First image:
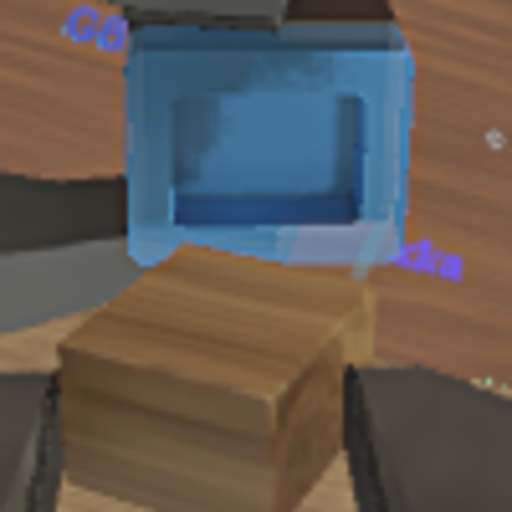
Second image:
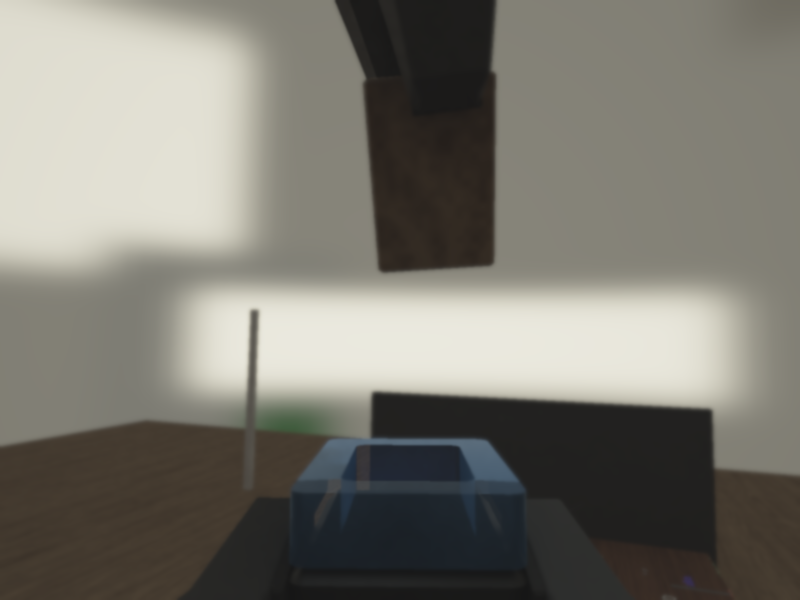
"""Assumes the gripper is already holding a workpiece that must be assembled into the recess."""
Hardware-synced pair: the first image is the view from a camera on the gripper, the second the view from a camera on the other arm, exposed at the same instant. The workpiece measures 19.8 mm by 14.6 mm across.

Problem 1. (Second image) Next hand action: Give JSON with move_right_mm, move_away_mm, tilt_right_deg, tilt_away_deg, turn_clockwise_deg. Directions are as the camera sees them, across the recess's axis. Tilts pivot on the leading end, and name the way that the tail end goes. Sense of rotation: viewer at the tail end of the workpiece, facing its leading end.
{"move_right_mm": -3.3, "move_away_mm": 0.7, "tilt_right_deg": 3, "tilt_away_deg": 28, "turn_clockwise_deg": 1}

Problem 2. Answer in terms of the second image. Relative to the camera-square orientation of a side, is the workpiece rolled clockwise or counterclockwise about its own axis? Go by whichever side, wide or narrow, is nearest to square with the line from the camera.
counterclockwise
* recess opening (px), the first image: [268, 161]
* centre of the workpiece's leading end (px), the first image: [275, 330]
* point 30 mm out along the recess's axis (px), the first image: [285, 300]
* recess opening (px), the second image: [407, 460]
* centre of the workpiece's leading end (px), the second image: [431, 246]
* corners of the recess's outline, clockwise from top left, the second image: [356, 444], [459, 445], [476, 481], [339, 480]
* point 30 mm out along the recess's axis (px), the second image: [408, 246]
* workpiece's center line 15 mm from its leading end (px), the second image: [427, 136]
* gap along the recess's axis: 29.9 mm
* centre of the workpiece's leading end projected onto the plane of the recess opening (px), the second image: [432, 461]
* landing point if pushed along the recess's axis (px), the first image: [260, 188]

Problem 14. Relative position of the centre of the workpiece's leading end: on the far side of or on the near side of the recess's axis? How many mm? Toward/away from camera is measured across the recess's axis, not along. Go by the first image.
far side, 3.2 mm

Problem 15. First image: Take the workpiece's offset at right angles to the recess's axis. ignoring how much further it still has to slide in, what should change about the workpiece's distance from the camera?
make it closer
